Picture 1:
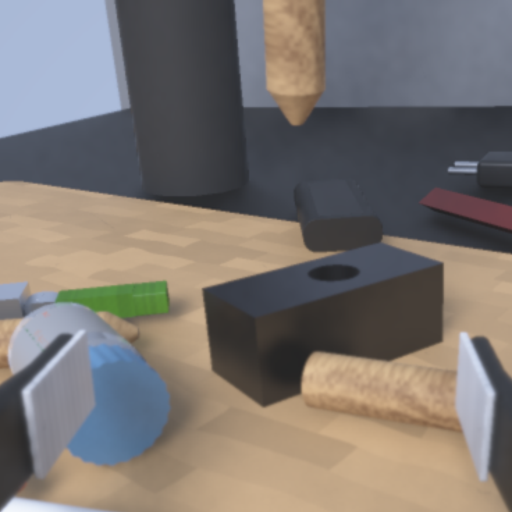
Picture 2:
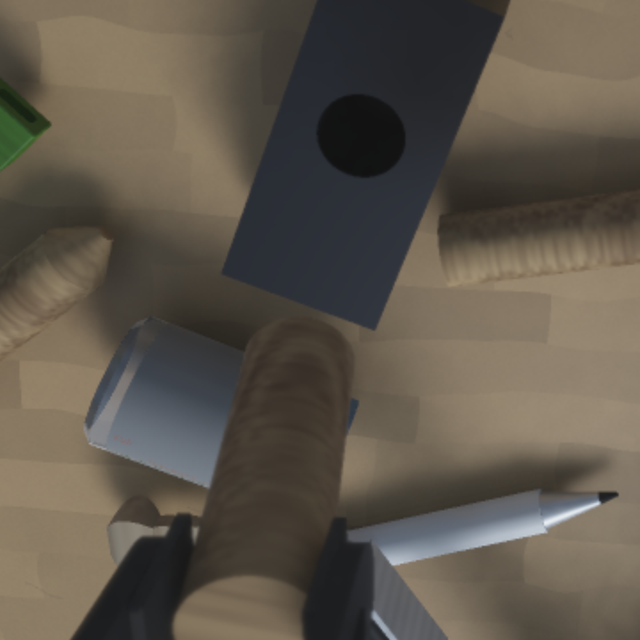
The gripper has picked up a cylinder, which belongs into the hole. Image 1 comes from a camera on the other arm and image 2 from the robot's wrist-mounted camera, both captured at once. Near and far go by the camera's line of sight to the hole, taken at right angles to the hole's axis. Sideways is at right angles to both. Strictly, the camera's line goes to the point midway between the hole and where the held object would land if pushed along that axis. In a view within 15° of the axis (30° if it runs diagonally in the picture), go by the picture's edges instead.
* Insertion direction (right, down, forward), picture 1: [0.04, 0.92, 0.39]
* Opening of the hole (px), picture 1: [333, 272]
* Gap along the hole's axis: 45.8 mm
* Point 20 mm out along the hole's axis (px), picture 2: [338, 175]
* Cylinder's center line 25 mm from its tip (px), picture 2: [286, 433]
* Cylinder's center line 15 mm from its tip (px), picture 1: [295, 64]
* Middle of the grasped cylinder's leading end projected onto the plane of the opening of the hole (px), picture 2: [364, 208]
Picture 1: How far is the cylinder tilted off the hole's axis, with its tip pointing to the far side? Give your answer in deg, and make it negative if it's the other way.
8
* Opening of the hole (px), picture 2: [361, 136]
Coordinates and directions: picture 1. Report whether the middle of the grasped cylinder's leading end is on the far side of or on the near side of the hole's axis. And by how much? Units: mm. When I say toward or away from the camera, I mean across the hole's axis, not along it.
Near side, 11.5 mm
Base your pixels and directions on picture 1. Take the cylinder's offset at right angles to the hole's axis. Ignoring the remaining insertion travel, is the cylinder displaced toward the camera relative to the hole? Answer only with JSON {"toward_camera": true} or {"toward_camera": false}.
{"toward_camera": true}
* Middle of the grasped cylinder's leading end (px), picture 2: [306, 326]
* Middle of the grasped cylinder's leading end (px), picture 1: [297, 123]
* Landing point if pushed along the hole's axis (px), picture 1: [307, 286]
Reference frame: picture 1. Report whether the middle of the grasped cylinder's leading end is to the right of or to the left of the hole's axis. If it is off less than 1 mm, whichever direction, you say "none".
Left
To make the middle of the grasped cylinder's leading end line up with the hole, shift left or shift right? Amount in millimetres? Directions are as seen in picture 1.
Right, 8.0 mm
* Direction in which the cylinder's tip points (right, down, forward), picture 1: [-0.01, 0.85, 0.52]
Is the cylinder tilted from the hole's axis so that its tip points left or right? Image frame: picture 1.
Left
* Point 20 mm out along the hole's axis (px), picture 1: [330, 207]
